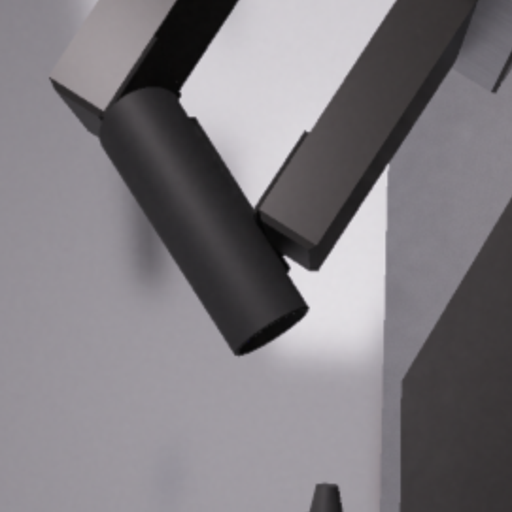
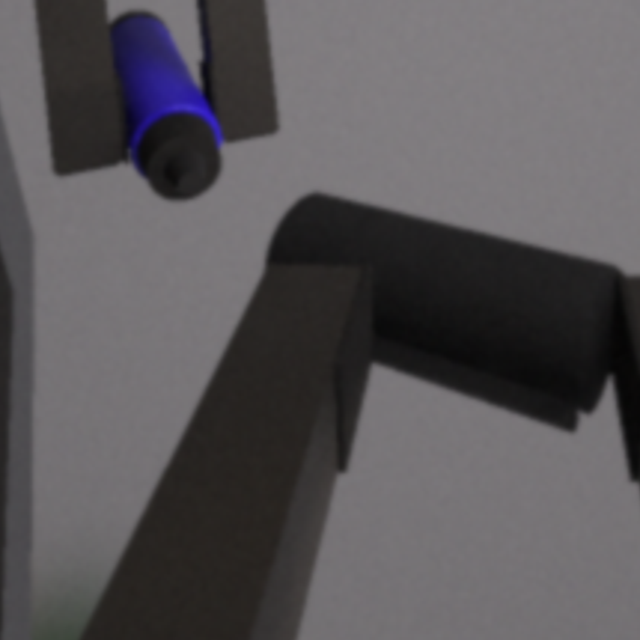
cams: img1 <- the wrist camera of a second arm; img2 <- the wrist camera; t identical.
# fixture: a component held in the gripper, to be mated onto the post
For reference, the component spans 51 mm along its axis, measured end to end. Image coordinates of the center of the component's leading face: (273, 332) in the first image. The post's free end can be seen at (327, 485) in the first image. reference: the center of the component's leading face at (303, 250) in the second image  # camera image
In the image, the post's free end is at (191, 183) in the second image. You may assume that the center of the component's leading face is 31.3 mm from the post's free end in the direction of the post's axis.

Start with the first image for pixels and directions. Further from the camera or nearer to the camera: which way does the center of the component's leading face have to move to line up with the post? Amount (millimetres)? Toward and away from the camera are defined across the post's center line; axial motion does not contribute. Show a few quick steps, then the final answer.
The first image: leading end at (273, 332), post at (327, 485)
The second image: leading end at (303, 250), post at (191, 183)
Let g be the gap along the axis, d the offset away from the first image's camera, and s the offset to the right in the first image
s ≈ -12.3 mm
In the first image it looks 31.0 mm out along the axis: 0.99 g + 0.16 d + 0.01 s = 31.0
In the second image it looks 17.0 mm out along the axis: 0.45 g + 0.88 d - 0.15 s = 17.0
Solving: g = 31.2 mm, d = 1.2 mm
So: 1.2 mm nearer
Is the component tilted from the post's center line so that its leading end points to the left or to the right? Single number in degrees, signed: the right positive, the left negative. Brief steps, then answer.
Leading end at (273, 332)
50 mm back along its center line: (143, 128)
If it were straight, that would be at (280, 92)
The difference has a component of 136.4 px to the left
At about 4.86 px/mm, that's 136.4 / 4.86 = 28.1 mm
Its tail end leans asin(28.1 / 50) = 34° that way, so its leading end points to the right
So: +34
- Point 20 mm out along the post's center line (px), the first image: (330, 388)
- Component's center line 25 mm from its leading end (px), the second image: (436, 289)
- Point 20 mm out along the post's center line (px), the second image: (210, 235)
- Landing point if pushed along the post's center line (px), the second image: (257, 170)
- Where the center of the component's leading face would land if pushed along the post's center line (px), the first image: (268, 482)
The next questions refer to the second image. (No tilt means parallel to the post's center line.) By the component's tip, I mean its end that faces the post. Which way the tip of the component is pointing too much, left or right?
It points too much to the left.
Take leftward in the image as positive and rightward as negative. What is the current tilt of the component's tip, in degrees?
33°
